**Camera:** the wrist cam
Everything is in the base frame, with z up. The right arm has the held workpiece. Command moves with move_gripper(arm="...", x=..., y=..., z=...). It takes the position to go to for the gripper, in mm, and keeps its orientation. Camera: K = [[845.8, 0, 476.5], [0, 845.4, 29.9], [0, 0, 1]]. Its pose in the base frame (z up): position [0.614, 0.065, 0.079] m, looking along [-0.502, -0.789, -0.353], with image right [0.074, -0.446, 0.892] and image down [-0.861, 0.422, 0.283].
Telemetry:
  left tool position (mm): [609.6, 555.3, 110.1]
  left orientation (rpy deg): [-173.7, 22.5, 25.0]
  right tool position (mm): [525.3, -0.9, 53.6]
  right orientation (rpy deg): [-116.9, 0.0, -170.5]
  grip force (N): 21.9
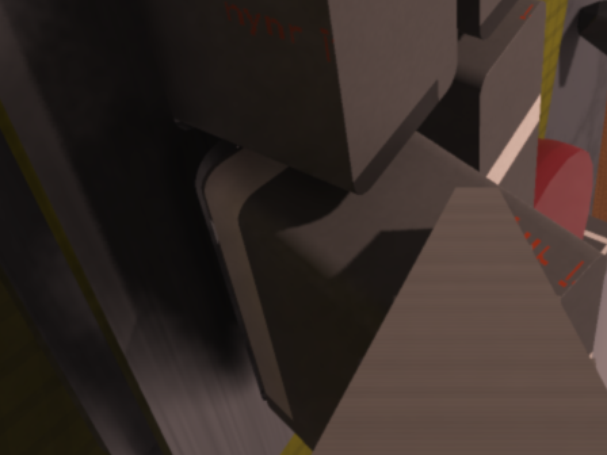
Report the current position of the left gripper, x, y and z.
[609.6, 555.3, 110.1]
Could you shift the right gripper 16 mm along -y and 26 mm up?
move_gripper(arm="right", x=525.3, y=-16.9, z=79.6)
